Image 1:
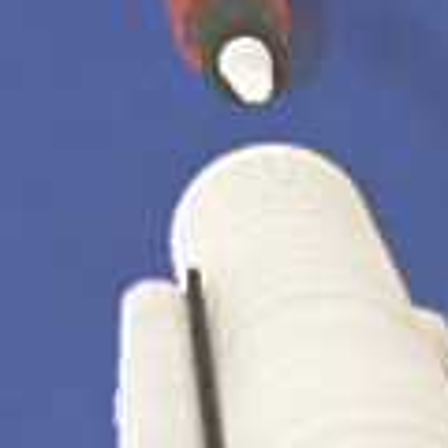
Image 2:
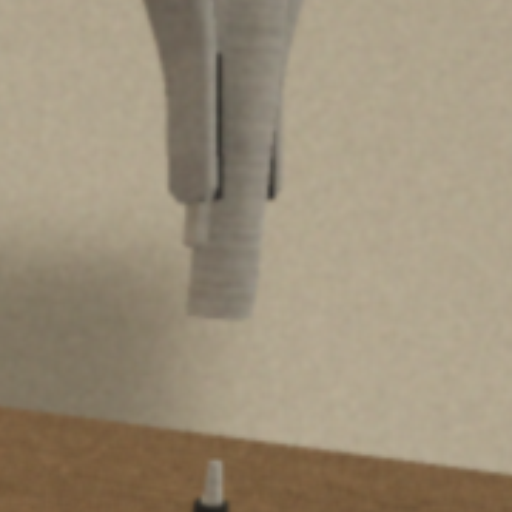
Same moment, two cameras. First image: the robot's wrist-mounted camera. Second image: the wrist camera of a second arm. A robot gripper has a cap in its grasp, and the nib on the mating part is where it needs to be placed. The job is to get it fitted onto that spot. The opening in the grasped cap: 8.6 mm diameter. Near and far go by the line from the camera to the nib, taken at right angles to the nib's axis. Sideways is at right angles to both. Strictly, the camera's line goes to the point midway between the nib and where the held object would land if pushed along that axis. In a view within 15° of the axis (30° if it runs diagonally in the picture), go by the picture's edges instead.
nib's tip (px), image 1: (254, 86)
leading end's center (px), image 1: (270, 238)
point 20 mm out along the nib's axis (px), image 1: (284, 161)
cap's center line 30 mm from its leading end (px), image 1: (331, 421)
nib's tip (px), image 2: (215, 461)
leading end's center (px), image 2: (219, 314)
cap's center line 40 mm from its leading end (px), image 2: (243, 70)
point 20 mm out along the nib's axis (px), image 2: (226, 352)
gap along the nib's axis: 26 mm
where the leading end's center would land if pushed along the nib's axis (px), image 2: (205, 457)
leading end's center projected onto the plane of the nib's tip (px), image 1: (234, 130)
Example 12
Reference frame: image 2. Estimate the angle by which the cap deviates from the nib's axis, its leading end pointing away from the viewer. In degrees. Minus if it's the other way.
0
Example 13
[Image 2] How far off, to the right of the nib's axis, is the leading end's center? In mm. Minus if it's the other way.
-2
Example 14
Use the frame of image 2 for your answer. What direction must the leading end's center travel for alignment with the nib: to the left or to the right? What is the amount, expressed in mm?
right, 2 mm
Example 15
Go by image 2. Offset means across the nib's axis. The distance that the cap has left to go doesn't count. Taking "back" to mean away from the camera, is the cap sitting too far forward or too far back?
too far back
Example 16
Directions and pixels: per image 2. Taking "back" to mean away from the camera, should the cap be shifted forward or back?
forward
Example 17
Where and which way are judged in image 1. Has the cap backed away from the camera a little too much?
Yes
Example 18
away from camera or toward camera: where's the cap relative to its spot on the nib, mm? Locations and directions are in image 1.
away from camera, 3 mm
